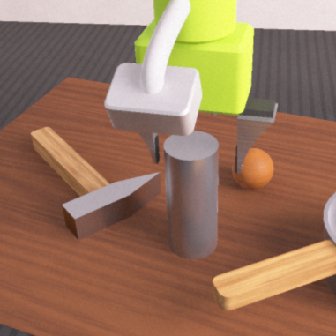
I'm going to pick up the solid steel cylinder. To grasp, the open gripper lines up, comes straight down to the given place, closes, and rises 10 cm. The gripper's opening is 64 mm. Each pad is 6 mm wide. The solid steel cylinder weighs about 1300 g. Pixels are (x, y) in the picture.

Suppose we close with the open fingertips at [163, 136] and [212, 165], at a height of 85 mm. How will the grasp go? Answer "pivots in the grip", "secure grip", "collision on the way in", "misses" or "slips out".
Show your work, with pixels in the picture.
Way in: a finger hits the solid steel cylinder at [211, 147].
Answer: collision on the way in
